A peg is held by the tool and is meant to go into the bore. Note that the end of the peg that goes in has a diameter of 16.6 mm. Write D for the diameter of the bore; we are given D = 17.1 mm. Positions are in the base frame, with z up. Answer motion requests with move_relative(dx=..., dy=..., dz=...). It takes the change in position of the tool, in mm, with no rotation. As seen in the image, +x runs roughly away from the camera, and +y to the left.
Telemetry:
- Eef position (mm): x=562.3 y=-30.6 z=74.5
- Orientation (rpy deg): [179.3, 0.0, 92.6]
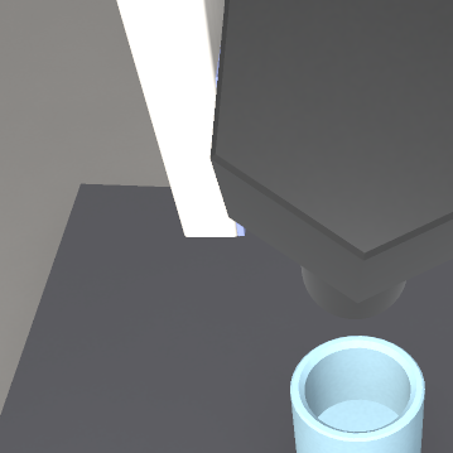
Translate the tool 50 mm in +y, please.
move_relative(dx=0.0, dy=50.0, dz=0.0)
